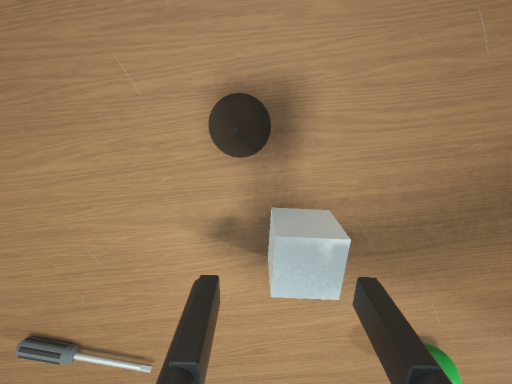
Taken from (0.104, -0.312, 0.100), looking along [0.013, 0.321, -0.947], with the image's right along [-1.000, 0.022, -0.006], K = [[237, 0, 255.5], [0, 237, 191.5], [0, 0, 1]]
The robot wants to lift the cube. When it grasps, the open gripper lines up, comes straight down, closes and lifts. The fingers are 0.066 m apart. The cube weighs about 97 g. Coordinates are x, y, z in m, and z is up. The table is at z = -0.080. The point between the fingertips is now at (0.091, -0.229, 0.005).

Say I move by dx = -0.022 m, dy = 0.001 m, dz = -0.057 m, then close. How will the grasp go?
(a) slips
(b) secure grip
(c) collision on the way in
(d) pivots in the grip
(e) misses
b

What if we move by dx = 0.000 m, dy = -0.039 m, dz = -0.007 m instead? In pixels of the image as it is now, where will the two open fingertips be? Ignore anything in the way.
(216, 210) and (358, 212)

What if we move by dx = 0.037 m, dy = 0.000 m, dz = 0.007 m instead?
(138, 300) and (279, 303)

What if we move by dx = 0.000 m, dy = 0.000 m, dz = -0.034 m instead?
(228, 251) and (333, 252)

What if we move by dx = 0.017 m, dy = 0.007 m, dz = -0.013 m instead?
(193, 284) and (312, 285)
